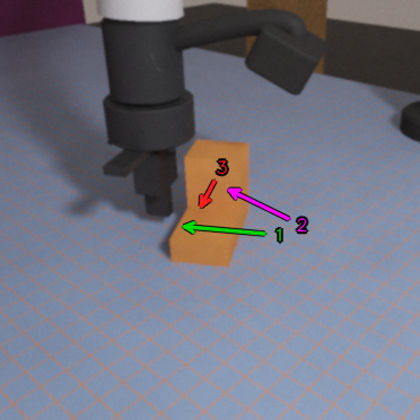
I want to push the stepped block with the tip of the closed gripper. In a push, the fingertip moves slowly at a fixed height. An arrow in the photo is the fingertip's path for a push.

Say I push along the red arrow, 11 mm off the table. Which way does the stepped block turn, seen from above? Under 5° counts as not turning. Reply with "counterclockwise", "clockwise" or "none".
counterclockwise
